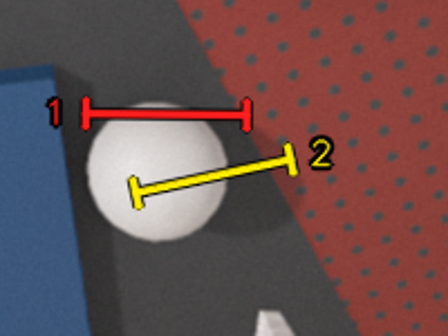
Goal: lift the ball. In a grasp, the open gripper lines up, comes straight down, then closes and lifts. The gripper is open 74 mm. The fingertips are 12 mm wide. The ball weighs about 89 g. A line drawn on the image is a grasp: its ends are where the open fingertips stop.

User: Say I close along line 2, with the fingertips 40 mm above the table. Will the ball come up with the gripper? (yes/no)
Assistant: no
